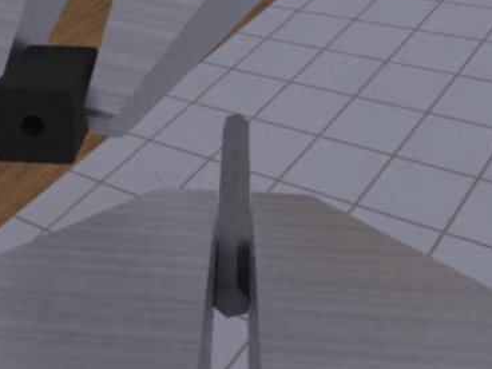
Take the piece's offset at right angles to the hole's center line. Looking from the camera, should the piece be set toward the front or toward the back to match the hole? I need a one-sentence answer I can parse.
It should be set toward the back.
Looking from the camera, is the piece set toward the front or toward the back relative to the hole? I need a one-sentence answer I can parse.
It is set toward the front.
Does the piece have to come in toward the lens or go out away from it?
out
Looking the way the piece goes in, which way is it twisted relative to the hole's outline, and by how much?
Counterclockwise, 18°
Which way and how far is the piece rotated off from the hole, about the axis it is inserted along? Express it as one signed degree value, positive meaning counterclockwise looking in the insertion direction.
+18°
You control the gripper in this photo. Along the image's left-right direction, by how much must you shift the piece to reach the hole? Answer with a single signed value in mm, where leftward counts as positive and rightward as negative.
+29.6 mm
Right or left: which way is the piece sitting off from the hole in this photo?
right
